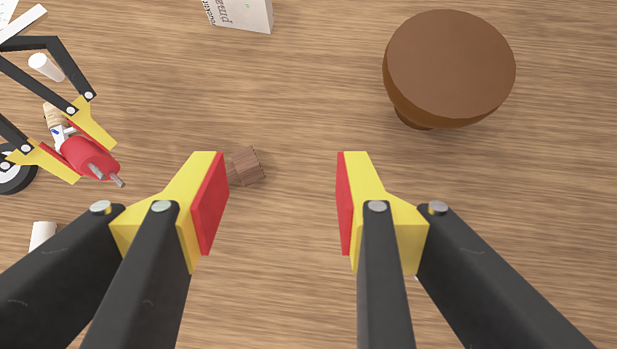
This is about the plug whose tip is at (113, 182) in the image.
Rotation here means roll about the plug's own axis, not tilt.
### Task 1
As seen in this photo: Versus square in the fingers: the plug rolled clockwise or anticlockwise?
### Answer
Anticlockwise
